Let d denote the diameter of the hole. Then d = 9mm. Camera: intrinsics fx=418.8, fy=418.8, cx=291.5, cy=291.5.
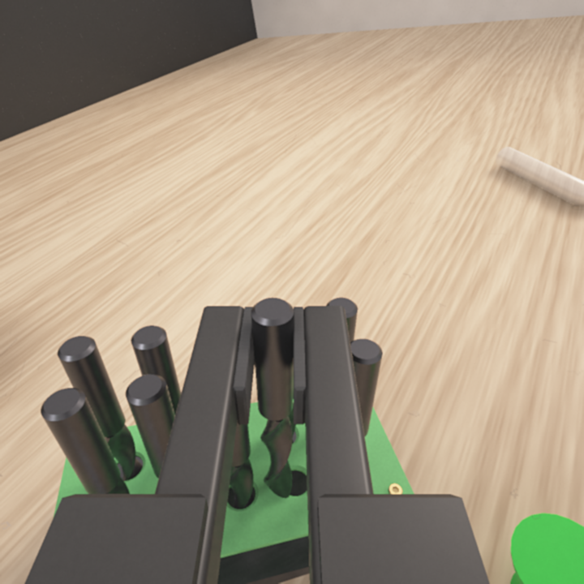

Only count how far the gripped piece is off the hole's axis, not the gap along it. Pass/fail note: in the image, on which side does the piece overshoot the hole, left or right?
Left
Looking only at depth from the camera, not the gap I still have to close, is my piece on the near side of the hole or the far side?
It's on the near side.
